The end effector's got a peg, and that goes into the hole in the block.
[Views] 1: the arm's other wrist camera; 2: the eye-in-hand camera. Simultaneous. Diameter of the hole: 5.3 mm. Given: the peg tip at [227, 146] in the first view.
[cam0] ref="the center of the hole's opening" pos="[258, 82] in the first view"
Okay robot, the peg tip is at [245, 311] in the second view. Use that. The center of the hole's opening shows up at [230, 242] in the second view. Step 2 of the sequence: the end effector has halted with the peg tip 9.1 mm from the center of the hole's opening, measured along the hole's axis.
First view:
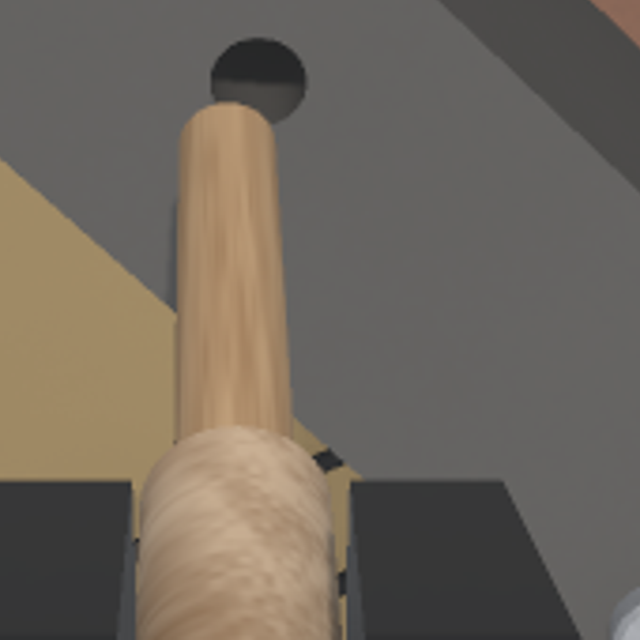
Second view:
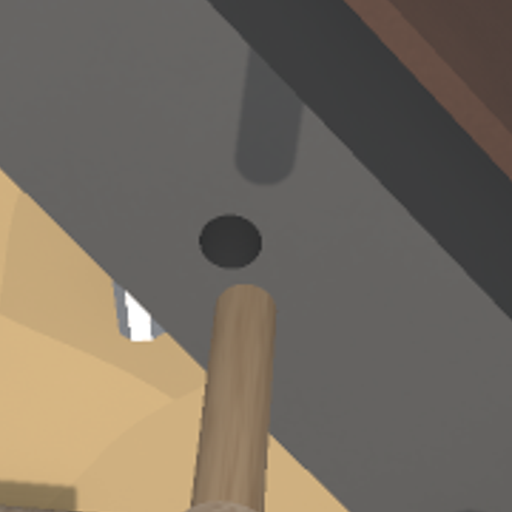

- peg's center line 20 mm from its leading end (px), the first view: [232, 371]
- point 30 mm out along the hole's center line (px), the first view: [264, 384]
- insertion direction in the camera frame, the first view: [0.00, -0.30, 0.96]
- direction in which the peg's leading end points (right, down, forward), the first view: [-0.02, -0.33, 0.94]
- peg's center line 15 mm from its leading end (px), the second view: [235, 420]
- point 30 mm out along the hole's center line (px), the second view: [211, 468]
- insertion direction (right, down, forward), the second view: [0.10, -0.38, 0.92]
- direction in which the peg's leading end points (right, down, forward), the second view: [0.11, -0.34, 0.93]
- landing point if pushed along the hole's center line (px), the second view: [249, 251]
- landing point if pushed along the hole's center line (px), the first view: [228, 70]
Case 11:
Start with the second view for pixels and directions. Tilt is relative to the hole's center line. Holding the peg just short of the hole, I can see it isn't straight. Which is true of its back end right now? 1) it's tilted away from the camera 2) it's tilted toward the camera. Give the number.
2
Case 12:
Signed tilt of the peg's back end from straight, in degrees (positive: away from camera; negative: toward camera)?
-1.9°
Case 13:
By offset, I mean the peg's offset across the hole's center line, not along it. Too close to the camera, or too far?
Too far.
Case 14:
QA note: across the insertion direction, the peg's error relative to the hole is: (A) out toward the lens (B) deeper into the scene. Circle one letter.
B
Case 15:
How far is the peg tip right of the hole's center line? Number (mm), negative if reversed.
2
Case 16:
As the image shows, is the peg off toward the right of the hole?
Yes
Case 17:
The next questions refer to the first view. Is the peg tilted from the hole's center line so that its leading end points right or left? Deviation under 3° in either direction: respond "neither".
neither
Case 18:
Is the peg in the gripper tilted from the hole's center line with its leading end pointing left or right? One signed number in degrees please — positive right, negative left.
-0.8
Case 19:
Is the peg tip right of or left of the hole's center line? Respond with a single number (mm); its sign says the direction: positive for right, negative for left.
-2
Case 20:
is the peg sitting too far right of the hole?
no
